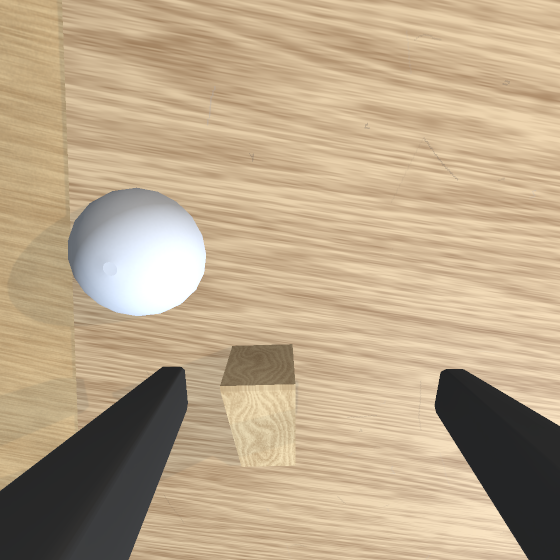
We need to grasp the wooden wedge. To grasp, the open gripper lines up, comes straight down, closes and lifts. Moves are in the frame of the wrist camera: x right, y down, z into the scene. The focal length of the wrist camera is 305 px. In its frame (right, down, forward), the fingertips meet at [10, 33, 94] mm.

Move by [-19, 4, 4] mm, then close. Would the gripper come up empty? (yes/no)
no

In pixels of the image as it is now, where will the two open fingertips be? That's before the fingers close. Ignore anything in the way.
[130, 395] and [370, 397]
